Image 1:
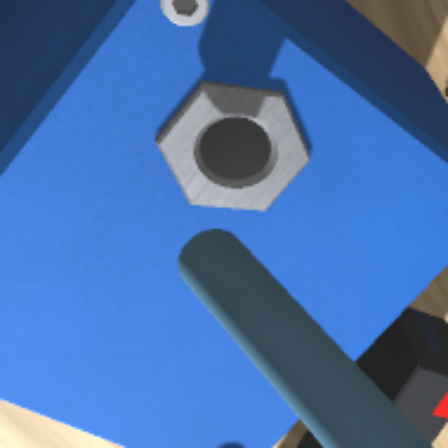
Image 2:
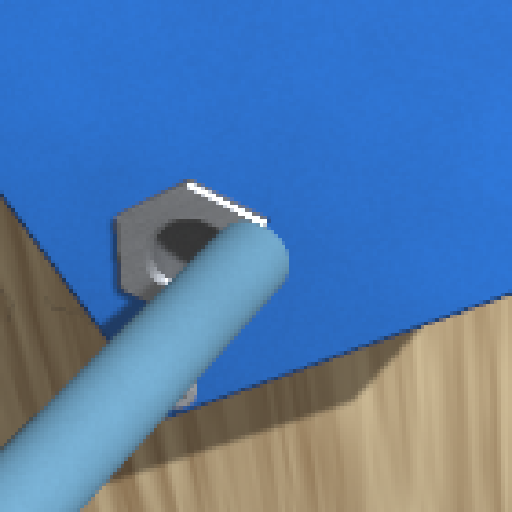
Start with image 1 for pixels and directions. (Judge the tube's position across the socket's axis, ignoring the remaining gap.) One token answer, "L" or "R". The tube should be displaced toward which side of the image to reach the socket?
R

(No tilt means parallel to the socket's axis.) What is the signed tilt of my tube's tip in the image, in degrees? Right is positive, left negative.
-16°

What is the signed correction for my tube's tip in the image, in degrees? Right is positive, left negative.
16°

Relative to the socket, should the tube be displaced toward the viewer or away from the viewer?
Toward the viewer
